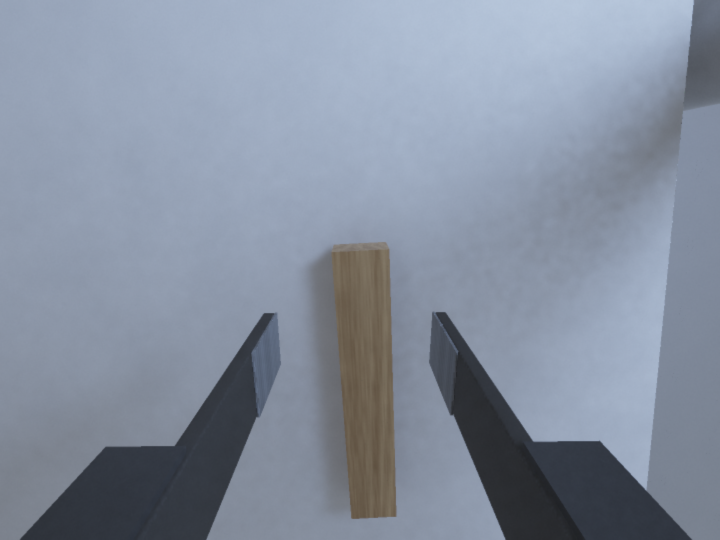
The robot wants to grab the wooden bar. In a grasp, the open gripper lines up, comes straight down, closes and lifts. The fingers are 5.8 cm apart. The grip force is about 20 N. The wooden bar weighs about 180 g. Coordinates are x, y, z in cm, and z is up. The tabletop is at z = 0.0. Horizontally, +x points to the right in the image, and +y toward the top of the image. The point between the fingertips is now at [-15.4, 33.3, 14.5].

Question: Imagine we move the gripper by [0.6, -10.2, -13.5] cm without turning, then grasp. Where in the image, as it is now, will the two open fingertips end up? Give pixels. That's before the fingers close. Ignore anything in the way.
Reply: [328, 373] and [395, 372]

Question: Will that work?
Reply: Yes.

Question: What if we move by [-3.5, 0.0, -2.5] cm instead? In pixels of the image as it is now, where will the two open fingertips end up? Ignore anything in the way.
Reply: [214, 313] and [342, 313]

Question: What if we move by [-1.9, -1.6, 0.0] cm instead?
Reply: [234, 375] and [381, 374]

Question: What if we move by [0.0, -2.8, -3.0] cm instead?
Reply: [296, 361] and [413, 360]

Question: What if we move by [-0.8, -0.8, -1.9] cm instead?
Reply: [272, 336] and [403, 335]
